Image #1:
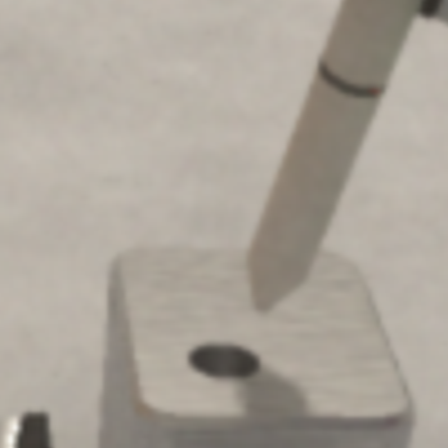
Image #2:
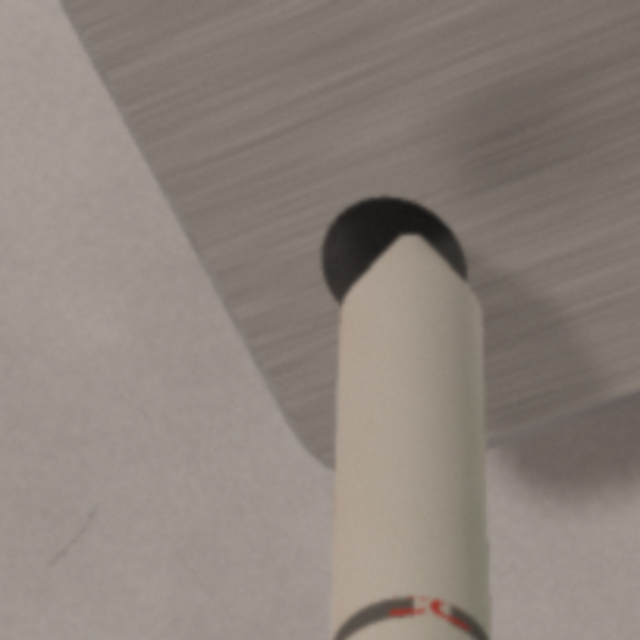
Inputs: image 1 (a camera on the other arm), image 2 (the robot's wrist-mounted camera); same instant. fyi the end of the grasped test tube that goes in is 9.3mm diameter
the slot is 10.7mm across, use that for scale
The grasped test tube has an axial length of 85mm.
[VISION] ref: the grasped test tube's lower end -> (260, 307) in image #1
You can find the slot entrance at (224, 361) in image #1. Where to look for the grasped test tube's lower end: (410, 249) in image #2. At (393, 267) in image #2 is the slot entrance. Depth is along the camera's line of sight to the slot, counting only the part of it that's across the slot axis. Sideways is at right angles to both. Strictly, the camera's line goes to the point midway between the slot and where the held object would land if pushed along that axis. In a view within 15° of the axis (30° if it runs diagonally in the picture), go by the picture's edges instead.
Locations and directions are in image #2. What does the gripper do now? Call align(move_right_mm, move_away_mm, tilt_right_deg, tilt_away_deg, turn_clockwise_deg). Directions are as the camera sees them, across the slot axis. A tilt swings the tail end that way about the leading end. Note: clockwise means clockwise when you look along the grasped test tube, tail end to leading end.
align(-0.4, 6.0, -16, 0, 0)
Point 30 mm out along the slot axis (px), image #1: (243, 173)
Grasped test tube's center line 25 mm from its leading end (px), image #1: (312, 175)
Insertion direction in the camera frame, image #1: [-0.11, 0.83, 0.54]
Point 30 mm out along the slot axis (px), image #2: (273, 475)
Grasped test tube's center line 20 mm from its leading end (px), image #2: (410, 429)
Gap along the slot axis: 7 mm
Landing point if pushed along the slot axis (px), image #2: (436, 203)
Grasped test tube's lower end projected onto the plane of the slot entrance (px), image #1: (255, 350)
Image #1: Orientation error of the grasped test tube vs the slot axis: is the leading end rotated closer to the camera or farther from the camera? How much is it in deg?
12 deg farther
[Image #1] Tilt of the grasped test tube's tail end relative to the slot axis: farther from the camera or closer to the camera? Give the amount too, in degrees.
12 deg closer
